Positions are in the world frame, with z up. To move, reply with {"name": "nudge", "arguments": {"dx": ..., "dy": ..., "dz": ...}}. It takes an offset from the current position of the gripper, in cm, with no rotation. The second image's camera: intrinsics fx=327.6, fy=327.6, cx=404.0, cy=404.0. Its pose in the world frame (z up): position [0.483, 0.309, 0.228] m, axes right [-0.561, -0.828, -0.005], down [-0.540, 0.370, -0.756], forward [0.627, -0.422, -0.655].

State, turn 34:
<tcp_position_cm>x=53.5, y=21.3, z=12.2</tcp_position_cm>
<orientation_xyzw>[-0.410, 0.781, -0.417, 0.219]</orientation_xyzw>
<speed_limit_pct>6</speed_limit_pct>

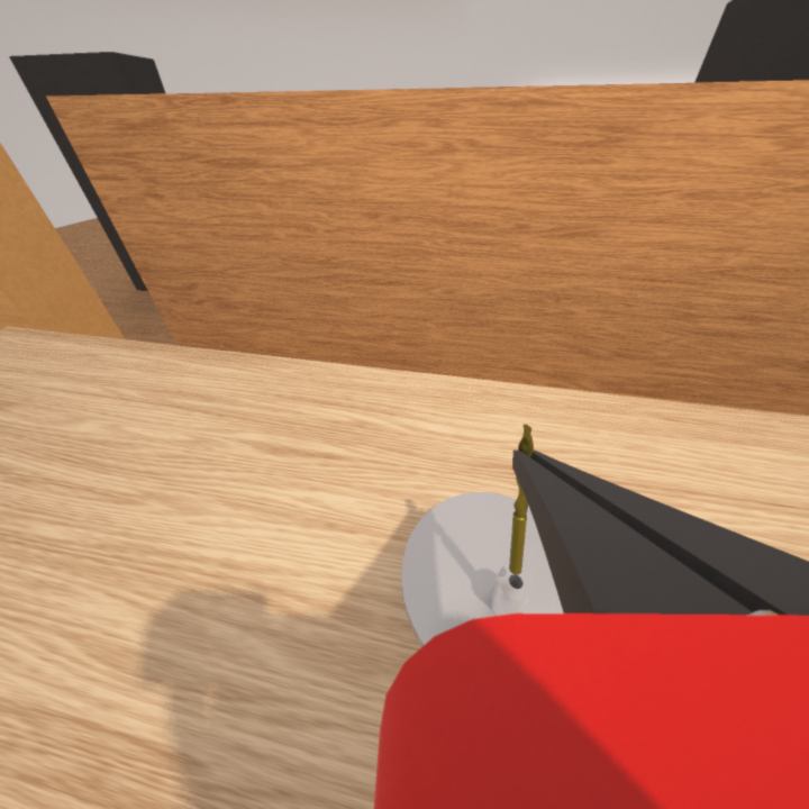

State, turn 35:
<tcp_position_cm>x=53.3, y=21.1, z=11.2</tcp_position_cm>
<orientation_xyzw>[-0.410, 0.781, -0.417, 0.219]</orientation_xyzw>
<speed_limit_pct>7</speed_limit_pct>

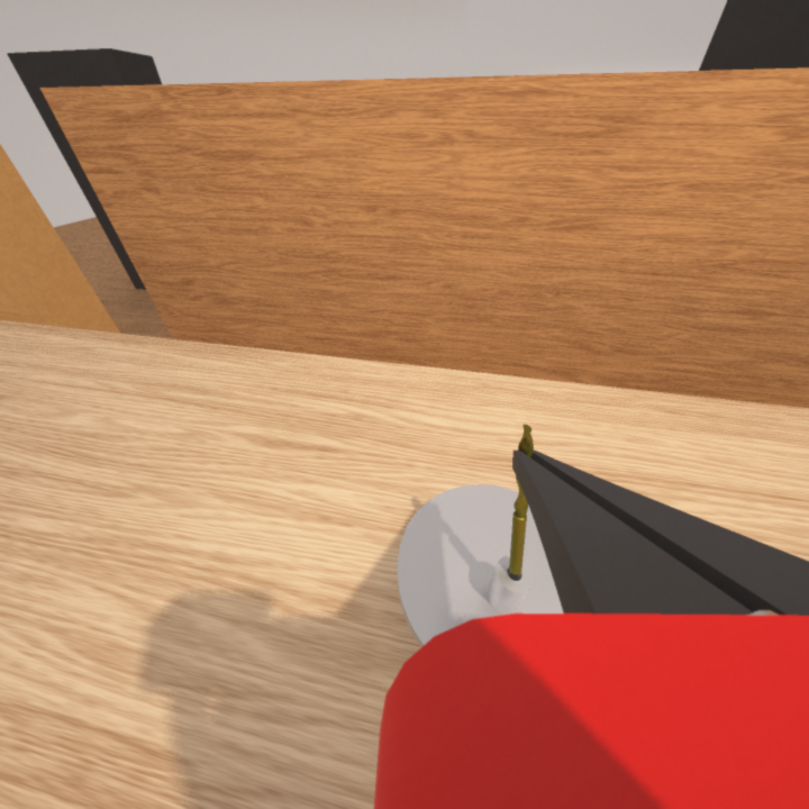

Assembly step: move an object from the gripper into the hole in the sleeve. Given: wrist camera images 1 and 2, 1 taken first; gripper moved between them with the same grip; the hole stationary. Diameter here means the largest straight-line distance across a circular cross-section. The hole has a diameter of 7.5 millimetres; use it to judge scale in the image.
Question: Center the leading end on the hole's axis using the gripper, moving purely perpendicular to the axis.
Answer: {"name": "nudge", "arguments": {"dx": 0.0, "dy": 0.0, "dz": 0.0}}
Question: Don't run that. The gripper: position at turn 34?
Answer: x=53.5, y=21.3, z=12.2
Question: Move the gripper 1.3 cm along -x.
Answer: {"name": "nudge", "arguments": {"dx": -1.3, "dy": 0.0, "dz": 0.0}}
